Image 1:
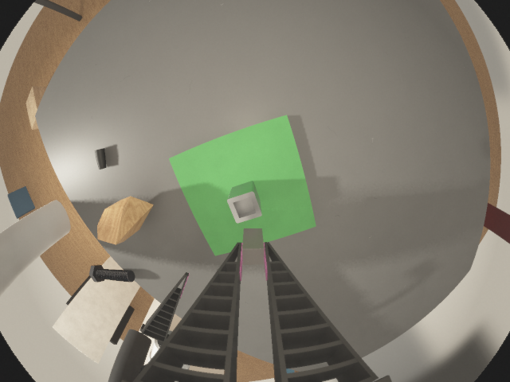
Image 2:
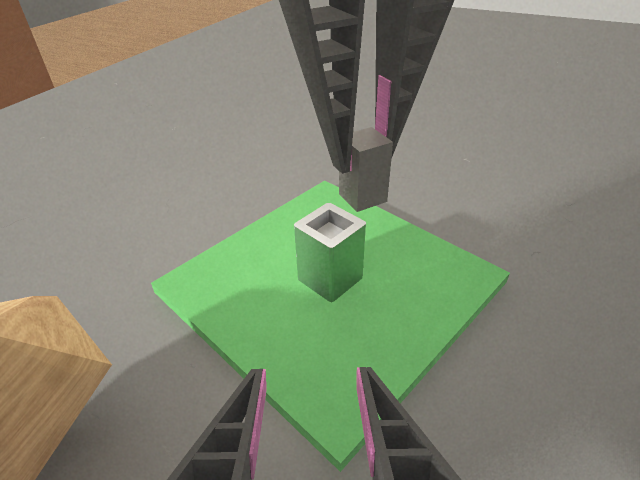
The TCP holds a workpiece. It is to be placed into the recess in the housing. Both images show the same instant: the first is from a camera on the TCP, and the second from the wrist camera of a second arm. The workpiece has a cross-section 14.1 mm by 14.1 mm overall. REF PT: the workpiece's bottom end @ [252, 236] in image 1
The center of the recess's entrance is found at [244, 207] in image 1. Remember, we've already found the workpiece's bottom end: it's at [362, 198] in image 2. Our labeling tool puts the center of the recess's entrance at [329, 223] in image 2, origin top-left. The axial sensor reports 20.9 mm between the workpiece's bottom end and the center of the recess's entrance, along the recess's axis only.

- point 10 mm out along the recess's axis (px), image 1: [244, 212]
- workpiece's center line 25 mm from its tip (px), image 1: [253, 255]
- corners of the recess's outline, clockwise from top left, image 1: [232, 202], [250, 197], [256, 213], [239, 218]
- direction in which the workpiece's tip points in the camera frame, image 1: [-0.02, -0.31, 0.95]
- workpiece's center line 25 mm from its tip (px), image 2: [365, 141]
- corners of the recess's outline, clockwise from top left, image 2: [305, 224], [329, 209], [354, 223], [330, 239]
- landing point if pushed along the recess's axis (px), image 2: [360, 237]
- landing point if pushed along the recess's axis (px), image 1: [252, 223]
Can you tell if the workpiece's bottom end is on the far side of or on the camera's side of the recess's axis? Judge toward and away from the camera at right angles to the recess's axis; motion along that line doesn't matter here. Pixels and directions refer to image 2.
camera's side
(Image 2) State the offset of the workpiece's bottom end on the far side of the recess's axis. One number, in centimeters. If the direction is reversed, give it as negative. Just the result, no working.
-0.94
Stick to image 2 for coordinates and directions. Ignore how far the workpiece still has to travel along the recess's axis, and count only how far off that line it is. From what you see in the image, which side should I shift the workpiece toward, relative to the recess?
The left
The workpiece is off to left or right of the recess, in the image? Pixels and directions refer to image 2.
Right
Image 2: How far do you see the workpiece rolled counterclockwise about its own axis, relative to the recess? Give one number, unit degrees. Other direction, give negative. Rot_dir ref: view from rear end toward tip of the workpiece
-18.2
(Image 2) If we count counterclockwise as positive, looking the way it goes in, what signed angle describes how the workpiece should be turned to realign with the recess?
18.2°
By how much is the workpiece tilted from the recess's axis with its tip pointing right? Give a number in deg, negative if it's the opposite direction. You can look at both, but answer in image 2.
0.0
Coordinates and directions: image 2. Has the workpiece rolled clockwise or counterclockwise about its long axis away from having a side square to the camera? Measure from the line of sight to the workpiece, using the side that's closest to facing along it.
counterclockwise
